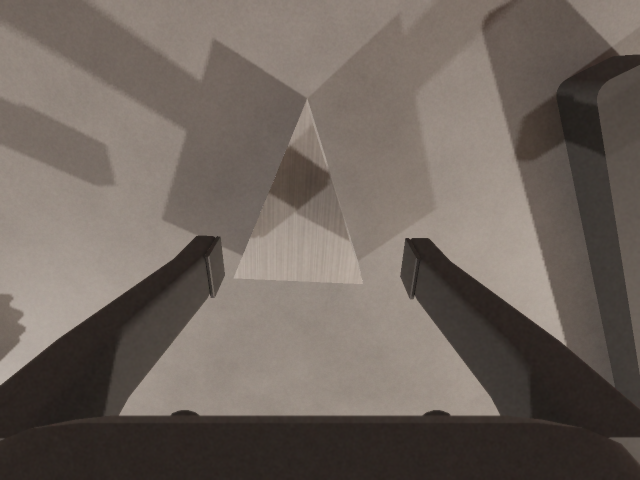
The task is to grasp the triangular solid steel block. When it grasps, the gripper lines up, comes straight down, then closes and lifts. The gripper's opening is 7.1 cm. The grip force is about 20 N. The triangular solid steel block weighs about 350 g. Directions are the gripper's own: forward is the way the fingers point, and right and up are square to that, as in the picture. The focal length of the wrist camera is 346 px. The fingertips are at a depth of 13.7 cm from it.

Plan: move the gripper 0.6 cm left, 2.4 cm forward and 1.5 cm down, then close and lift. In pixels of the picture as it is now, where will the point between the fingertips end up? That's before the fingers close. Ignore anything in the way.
(301, 261)

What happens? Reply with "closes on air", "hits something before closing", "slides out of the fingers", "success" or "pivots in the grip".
success
